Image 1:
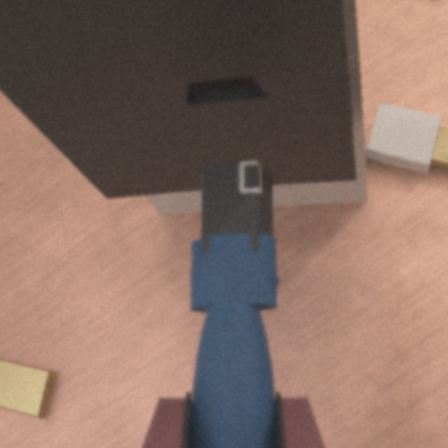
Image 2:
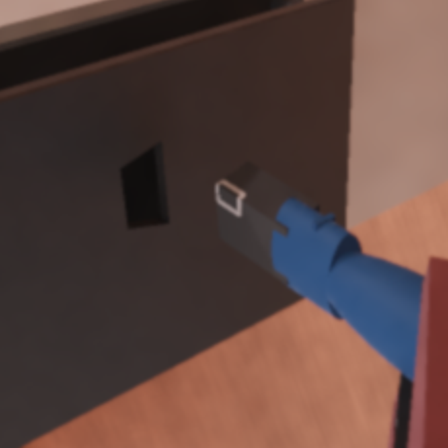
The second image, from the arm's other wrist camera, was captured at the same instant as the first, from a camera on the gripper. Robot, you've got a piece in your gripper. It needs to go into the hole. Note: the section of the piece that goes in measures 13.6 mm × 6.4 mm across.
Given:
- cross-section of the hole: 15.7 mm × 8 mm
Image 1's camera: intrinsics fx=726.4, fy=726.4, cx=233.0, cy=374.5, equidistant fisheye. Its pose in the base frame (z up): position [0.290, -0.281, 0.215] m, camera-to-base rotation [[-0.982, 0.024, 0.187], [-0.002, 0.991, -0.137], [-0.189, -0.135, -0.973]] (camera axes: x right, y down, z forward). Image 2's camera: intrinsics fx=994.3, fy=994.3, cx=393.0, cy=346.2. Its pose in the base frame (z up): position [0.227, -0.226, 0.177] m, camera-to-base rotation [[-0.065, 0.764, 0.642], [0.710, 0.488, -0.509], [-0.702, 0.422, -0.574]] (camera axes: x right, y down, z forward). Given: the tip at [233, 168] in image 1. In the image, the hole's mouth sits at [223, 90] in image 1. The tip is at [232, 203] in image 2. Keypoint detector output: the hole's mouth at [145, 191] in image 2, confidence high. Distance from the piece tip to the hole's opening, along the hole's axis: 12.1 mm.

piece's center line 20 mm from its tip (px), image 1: [233, 272]
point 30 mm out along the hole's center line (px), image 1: [222, 247]
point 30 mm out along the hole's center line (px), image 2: [264, 274]
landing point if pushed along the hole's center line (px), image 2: [187, 173]
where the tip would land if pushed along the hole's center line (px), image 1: [233, 111]
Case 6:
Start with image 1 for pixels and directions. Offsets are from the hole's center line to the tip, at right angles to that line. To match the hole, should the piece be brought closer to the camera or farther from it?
Closer
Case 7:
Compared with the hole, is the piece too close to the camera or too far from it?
Too far
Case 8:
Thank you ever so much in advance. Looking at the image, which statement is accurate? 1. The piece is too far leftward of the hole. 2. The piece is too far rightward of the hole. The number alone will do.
2
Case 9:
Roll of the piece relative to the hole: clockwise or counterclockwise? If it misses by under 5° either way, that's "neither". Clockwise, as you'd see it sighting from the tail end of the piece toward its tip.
neither
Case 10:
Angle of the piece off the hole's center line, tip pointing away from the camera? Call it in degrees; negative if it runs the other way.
0
